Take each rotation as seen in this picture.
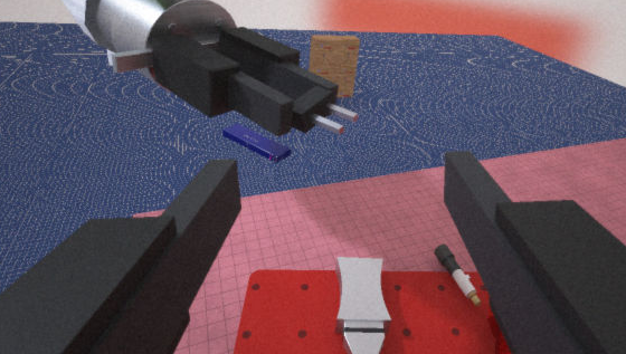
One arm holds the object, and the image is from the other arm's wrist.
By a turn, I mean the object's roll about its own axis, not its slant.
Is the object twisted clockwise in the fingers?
no
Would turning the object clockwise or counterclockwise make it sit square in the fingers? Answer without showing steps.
clockwise
